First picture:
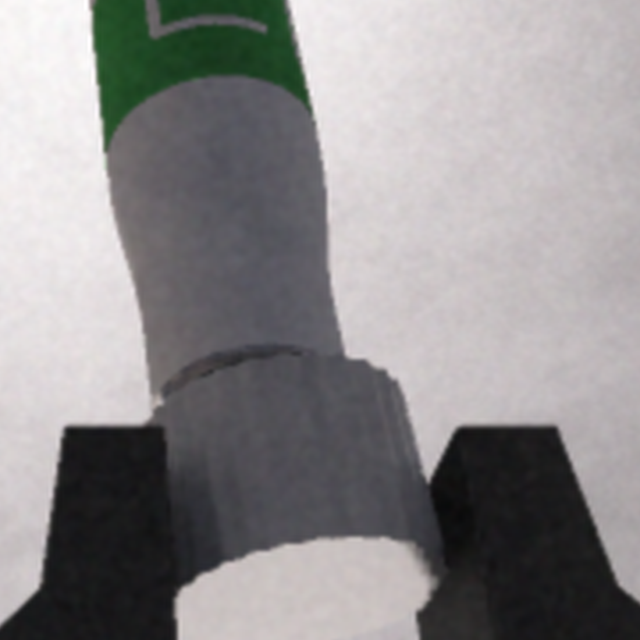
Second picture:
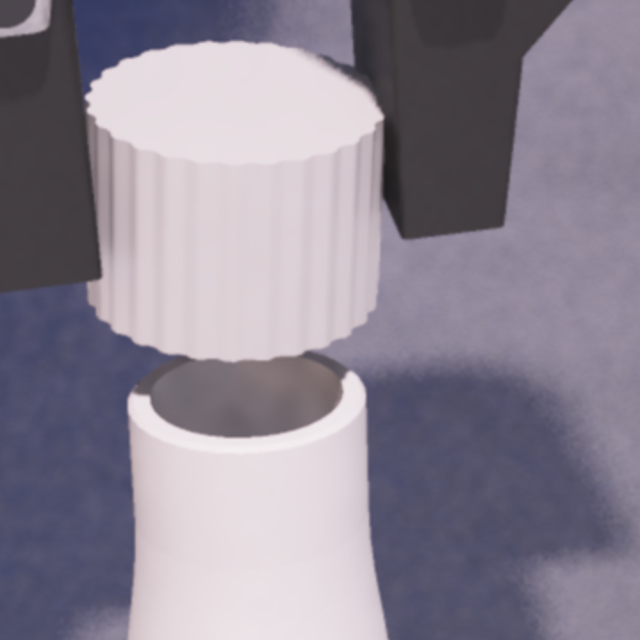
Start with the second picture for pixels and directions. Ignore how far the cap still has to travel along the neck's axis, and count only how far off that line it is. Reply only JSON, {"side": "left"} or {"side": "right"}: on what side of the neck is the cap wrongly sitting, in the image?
{"side": "left"}
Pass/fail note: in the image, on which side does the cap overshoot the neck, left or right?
Left
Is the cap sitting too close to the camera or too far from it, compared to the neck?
Too far
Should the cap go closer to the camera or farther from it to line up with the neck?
Closer
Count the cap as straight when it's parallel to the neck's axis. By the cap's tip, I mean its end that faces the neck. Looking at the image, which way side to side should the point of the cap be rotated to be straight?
Right
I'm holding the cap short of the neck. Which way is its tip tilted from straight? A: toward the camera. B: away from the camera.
B
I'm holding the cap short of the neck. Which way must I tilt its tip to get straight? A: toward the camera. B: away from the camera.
A
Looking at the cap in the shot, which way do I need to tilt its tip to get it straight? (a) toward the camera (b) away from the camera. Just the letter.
a
